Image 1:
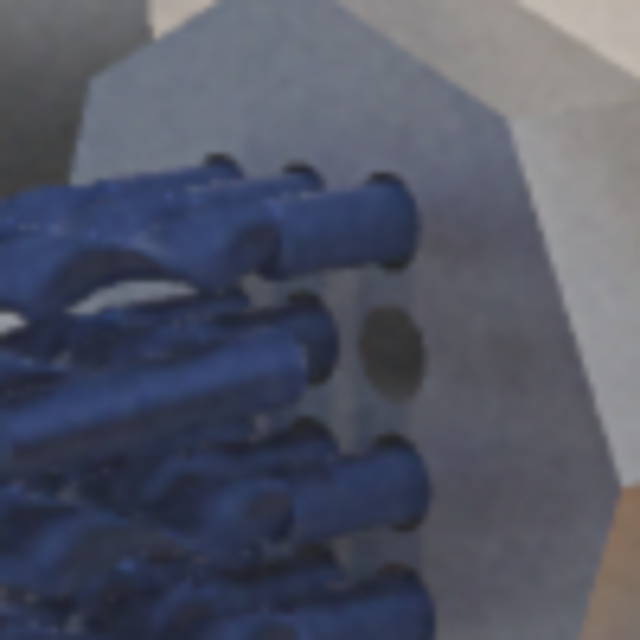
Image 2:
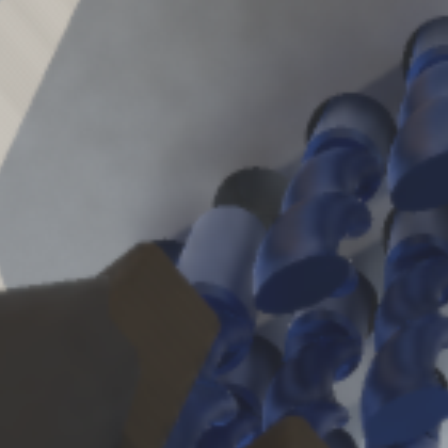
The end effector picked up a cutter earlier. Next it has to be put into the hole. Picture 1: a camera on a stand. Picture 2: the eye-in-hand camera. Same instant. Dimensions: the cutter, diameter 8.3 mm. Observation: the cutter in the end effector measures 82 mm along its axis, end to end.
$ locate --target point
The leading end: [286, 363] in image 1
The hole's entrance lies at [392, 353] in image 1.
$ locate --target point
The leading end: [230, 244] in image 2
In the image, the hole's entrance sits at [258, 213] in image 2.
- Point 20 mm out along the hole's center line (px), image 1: [237, 381]
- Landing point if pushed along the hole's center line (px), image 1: [396, 343]
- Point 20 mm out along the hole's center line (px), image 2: [236, 257]
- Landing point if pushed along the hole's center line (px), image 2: [247, 213]
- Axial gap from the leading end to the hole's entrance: 14.4 mm

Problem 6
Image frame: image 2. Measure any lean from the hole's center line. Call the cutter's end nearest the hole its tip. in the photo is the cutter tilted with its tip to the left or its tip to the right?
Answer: left

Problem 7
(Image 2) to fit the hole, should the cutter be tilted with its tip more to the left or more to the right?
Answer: right
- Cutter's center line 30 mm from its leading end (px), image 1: [39, 431]
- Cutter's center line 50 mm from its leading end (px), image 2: [189, 376]

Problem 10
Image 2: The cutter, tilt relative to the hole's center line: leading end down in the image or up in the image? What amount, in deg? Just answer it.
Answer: Down, 2°

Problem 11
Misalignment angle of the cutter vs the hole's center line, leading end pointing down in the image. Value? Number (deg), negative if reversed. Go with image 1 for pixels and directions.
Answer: -4

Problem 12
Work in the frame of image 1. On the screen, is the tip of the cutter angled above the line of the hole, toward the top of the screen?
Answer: Yes
